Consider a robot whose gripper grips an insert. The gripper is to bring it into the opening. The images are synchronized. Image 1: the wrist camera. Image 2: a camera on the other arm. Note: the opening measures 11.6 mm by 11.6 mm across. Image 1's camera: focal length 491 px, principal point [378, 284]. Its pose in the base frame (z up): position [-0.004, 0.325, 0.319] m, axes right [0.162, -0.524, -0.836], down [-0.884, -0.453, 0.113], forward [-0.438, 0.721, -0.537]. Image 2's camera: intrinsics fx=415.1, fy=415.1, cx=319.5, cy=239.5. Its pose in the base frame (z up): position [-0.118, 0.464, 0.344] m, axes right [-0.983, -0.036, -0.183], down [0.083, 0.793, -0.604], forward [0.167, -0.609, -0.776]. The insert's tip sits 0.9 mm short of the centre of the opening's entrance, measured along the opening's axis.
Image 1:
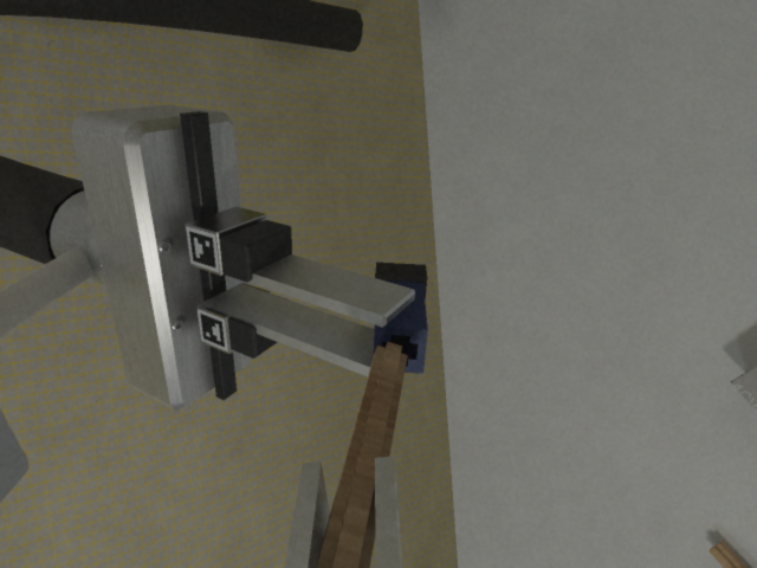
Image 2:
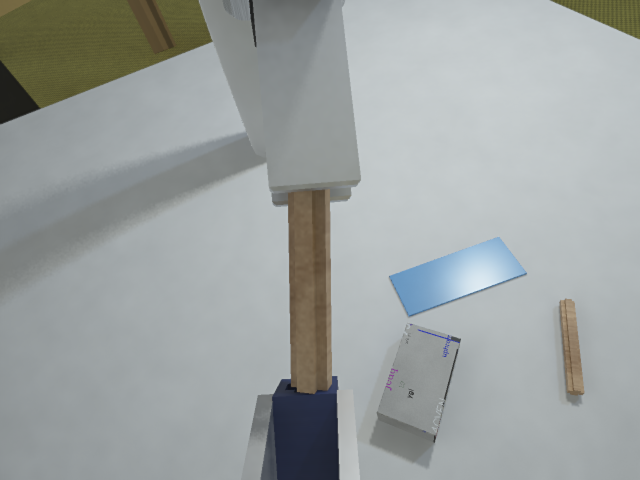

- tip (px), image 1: [390, 355]
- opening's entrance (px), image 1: [399, 350]
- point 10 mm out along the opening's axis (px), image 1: [399, 369]
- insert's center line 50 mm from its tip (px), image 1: [360, 486]
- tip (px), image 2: [311, 385]
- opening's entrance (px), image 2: [306, 385]
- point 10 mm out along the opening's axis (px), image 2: [304, 349]
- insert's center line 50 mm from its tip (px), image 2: [309, 200]
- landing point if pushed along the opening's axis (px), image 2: [311, 388]
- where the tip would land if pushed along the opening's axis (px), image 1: [390, 354]
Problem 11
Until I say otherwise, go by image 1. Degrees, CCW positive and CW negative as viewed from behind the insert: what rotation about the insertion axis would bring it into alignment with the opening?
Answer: 14°
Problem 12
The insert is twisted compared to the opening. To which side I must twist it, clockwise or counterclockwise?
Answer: Counterclockwise
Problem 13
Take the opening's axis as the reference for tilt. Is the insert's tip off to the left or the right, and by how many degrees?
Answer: The right, 7°
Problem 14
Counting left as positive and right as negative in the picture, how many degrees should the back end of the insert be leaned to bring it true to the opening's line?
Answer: -7°
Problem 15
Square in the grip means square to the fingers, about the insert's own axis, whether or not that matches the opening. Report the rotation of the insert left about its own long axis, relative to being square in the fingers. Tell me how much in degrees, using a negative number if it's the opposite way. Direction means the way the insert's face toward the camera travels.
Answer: -21
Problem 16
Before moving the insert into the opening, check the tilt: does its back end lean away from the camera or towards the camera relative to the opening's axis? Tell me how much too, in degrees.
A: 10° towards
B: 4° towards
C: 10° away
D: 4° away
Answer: D
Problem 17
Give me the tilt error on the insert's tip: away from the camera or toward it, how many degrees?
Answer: Toward the camera, 4°
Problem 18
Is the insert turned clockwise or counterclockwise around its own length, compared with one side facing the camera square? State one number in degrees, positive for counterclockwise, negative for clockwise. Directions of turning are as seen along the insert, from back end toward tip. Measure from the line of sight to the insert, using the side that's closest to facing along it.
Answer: -7
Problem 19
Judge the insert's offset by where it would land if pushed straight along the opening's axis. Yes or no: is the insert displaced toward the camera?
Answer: No
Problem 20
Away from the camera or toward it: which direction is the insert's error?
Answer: Away from the camera.
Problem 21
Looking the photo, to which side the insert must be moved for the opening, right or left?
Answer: Right
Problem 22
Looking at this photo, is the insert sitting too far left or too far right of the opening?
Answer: It's sitting too far left.
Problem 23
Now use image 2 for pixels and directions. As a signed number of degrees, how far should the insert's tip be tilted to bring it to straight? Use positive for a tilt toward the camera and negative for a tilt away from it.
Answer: +7°
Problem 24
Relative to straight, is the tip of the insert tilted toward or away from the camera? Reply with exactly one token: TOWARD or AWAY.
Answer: AWAY
